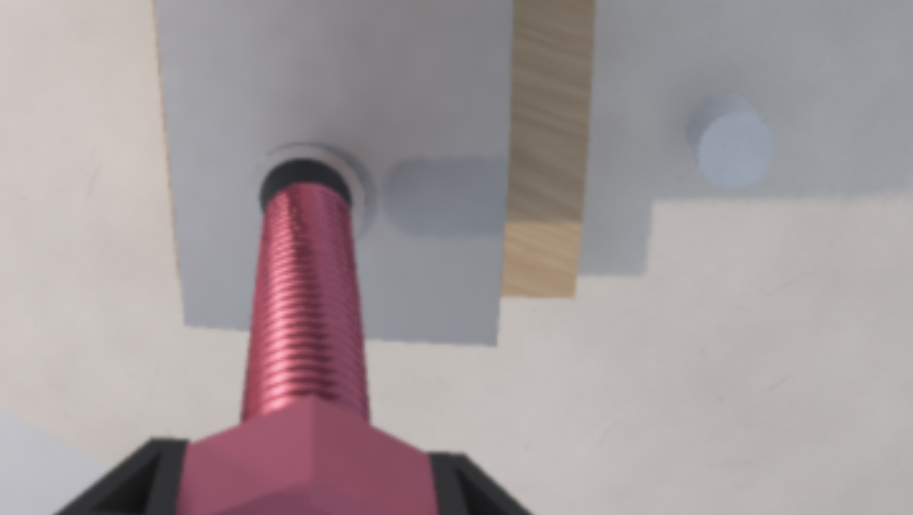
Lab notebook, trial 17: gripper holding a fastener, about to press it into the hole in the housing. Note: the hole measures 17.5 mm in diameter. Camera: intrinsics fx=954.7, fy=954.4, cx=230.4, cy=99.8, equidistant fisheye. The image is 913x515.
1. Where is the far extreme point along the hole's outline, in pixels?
x=289, y=240

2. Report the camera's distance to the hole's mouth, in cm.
17.5 cm

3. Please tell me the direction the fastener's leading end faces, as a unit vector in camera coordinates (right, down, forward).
[0.07, -0.29, 0.95]

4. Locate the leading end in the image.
x=306, y=222

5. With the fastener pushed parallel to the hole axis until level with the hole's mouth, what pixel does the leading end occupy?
x=315, y=202

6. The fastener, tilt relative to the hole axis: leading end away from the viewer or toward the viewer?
away

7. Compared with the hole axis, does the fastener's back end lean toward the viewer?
yes

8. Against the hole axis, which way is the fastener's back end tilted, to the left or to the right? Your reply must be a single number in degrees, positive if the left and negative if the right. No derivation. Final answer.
-9

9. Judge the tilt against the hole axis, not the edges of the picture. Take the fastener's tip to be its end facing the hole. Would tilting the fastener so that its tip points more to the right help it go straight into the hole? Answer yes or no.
yes

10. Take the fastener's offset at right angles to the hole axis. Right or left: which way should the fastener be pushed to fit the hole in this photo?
It should be pushed to the left.

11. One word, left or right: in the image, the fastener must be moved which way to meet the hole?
left

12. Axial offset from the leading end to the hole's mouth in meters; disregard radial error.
0.009 m

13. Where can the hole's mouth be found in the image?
x=305, y=201

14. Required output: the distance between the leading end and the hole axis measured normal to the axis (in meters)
0.002 m
